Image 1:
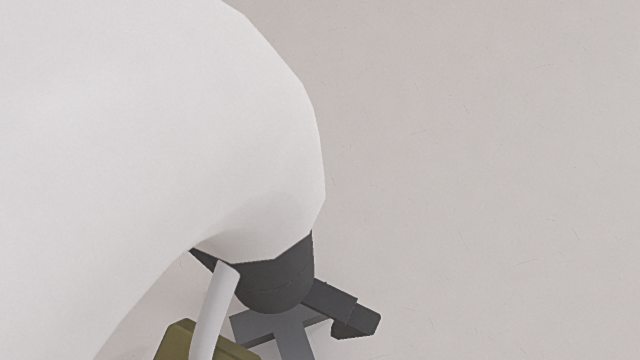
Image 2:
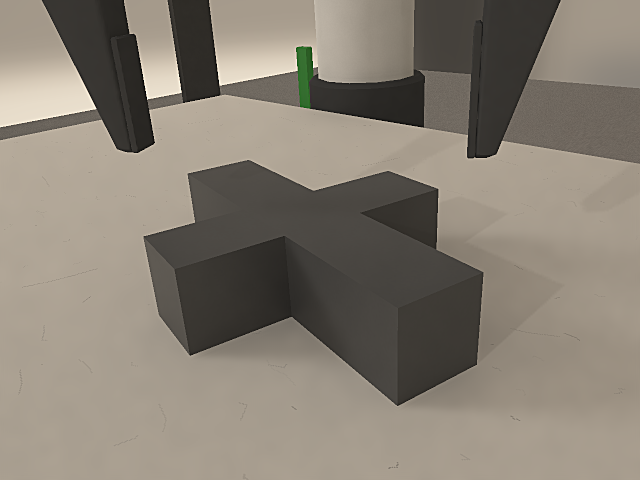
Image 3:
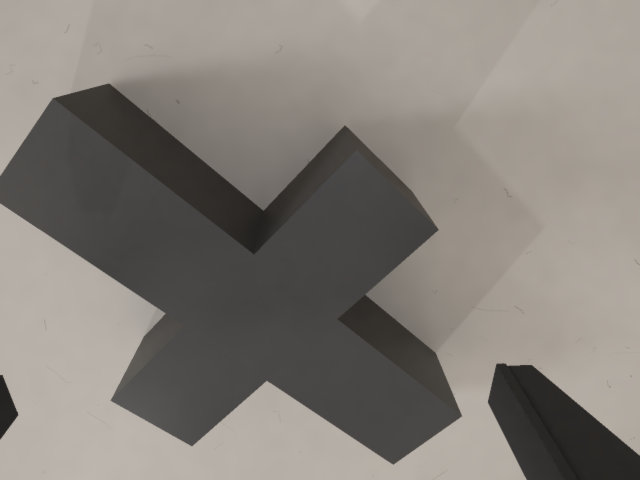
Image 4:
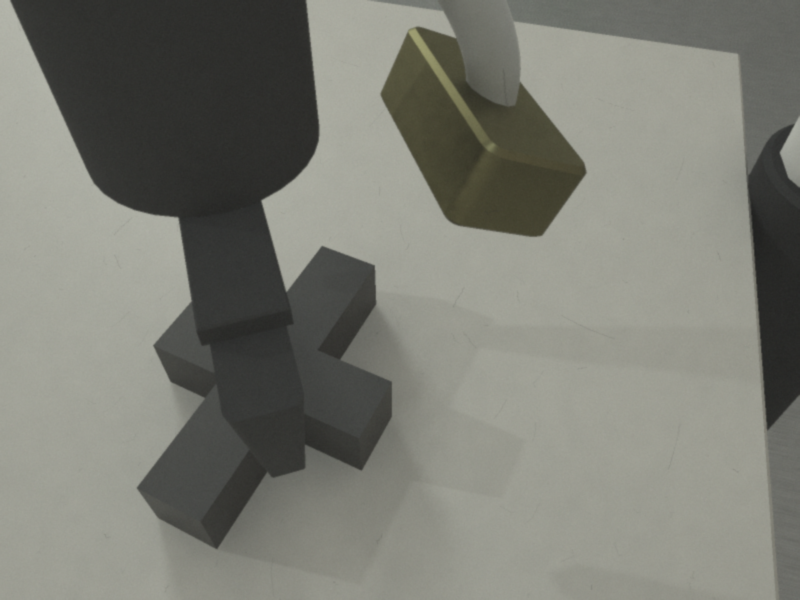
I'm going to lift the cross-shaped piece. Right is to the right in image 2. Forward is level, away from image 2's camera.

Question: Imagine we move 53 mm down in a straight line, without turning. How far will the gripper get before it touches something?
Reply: About 47 mm
